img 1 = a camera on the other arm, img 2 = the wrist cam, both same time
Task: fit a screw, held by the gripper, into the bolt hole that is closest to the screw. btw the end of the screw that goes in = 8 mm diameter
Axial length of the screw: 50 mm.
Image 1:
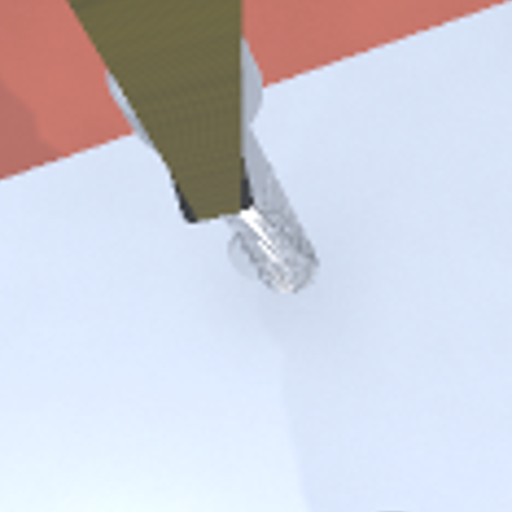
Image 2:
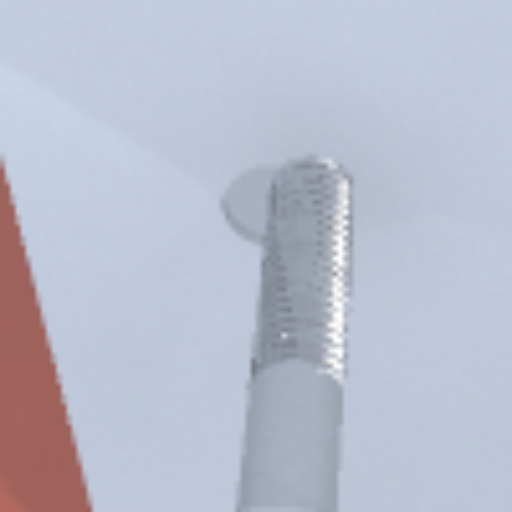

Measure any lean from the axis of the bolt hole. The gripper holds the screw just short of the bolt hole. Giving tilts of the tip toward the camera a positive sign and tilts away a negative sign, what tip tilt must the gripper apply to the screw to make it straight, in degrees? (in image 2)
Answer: -8°
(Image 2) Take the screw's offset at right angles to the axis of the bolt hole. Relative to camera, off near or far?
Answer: Near
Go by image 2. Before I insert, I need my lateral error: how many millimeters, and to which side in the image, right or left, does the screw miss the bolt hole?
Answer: 3.6 mm, right
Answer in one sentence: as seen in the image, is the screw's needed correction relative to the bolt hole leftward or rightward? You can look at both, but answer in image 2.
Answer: Its needed correction is leftward.
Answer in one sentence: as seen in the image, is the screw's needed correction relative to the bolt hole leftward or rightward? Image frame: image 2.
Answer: Its needed correction is leftward.
